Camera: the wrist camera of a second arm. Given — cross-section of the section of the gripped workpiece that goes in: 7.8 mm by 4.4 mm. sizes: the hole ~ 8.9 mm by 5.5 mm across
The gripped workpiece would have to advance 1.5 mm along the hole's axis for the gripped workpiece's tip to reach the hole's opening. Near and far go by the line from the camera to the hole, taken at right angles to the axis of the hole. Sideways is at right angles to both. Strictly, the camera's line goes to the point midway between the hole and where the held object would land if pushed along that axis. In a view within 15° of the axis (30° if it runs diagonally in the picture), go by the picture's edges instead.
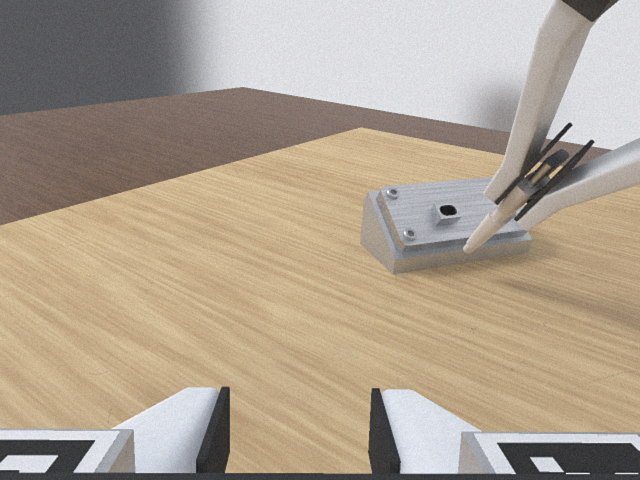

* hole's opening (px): [448, 210]
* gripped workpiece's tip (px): [469, 248]
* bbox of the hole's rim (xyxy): [440, 205, 456, 215]
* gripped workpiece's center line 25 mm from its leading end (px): [496, 220]
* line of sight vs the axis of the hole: 45°
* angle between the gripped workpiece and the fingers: 0°
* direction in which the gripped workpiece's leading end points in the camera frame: [-0.26, 0.51, 0.82]
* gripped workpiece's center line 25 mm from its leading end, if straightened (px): [496, 220]
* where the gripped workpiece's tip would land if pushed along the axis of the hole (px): [467, 249]
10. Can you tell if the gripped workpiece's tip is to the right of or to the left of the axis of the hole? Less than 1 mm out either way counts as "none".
right
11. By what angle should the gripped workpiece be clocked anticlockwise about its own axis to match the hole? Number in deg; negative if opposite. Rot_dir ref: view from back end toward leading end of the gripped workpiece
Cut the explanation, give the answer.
-22
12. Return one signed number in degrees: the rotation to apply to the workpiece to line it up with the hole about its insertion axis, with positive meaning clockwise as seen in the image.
22
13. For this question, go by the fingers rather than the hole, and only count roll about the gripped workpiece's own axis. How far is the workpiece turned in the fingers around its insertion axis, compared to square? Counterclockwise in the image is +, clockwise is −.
-9°
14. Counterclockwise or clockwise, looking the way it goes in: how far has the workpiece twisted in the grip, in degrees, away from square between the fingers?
clockwise, 9 degrees
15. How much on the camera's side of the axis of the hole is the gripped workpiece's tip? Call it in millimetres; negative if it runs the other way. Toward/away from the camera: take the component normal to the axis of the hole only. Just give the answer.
12.3
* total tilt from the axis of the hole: 0°
